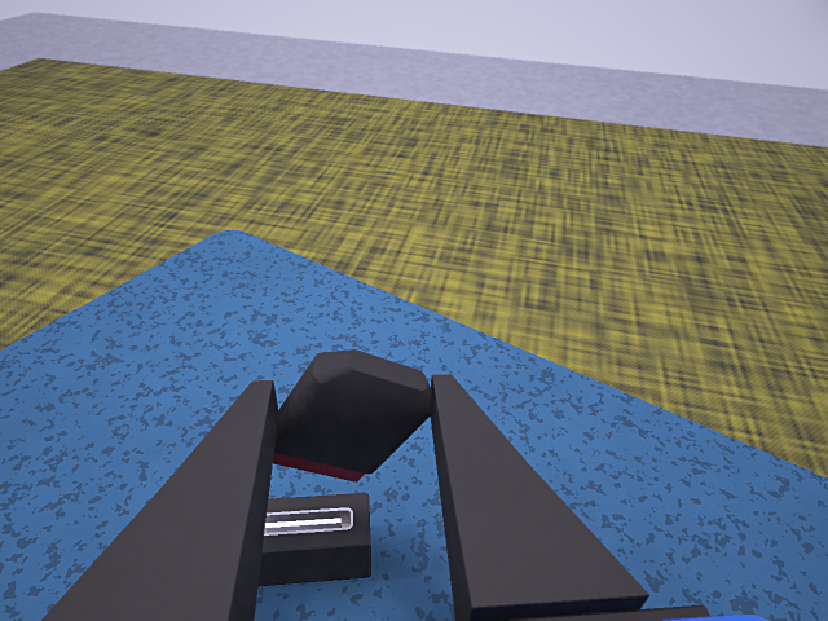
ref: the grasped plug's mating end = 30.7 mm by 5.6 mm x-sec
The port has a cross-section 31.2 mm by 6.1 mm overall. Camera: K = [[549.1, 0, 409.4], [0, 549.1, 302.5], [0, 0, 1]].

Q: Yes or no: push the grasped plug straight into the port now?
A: No. Tilt the grasped plug's top 26° to the left and 12° further from the camera, pivoting on its leading end. Move the grasped plug 5 mm to the left and 4 mm further from the camera. Then guide it straight in.

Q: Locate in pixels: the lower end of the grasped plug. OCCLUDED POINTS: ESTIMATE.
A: (310, 463)

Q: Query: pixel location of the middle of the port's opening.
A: (303, 521)

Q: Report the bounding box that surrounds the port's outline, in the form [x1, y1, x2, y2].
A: [254, 510, 350, 533]

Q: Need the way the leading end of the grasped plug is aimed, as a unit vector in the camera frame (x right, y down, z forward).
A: [-0.50, 0.64, 0.59]

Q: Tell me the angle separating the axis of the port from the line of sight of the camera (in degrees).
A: 31

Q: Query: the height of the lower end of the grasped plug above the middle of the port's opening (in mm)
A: 35

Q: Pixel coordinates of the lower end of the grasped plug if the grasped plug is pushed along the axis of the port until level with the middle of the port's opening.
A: (318, 528)

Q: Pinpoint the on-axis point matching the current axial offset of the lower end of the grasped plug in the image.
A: (292, 456)

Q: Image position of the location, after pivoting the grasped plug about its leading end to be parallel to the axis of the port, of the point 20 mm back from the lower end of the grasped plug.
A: (304, 417)
